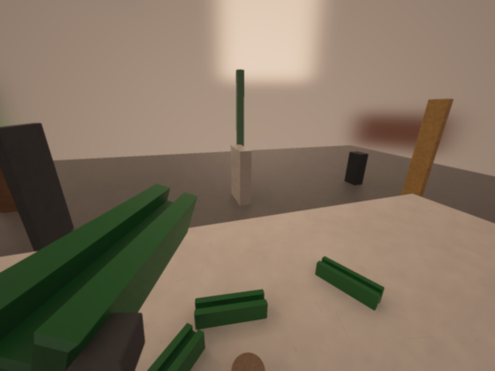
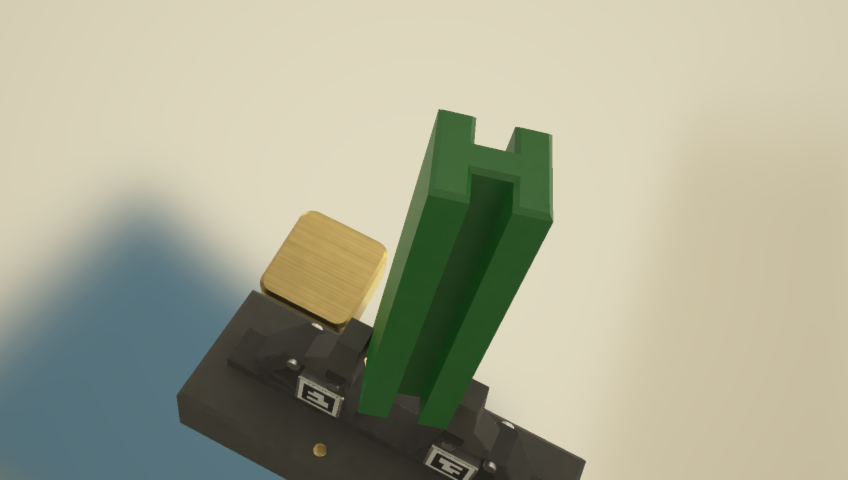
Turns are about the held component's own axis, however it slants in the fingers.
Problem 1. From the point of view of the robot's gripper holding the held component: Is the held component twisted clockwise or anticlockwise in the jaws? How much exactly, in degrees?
18 degrees clockwise
